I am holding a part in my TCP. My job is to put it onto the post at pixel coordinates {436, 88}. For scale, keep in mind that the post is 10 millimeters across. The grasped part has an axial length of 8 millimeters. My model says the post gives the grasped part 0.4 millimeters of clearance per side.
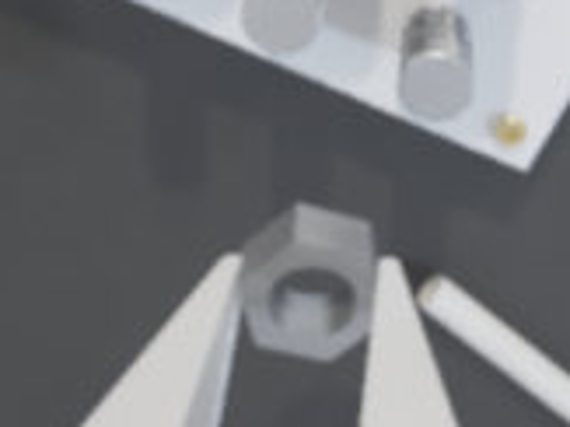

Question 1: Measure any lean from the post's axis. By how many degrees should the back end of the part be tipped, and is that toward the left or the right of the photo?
5°, toward the left.
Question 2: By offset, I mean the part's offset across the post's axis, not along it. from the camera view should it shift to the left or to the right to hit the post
to the right
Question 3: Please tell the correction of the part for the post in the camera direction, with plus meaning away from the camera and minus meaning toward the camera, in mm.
-22.7 mm
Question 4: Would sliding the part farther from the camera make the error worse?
Yes
